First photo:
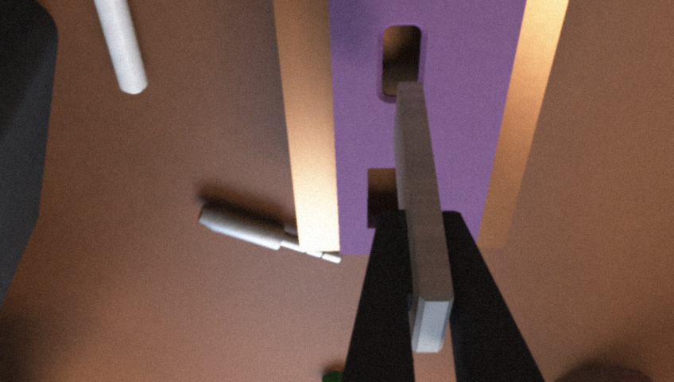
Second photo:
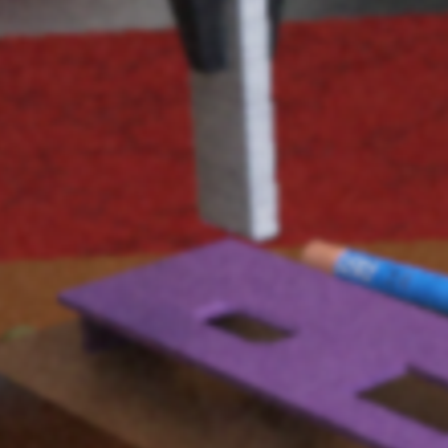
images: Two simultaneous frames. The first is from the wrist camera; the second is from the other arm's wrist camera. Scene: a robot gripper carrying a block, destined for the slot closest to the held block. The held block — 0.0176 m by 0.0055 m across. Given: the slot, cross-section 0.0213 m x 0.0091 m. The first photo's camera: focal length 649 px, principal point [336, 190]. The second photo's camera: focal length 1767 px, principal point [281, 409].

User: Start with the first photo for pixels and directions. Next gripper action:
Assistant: It's lined up and straight, so slide it straight in.
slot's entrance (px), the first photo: [401, 65]
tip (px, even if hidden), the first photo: [407, 110]
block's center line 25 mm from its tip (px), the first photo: [416, 191]
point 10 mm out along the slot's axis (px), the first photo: [404, 90]
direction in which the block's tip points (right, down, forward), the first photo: [0.00, -0.73, 0.68]
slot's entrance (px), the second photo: [245, 322]
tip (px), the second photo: [237, 229]
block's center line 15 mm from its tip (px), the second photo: [232, 151]
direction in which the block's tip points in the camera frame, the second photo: [0.05, 0.90, 0.42]
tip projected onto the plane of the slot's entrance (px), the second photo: [243, 320]
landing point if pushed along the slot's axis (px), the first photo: [401, 62]
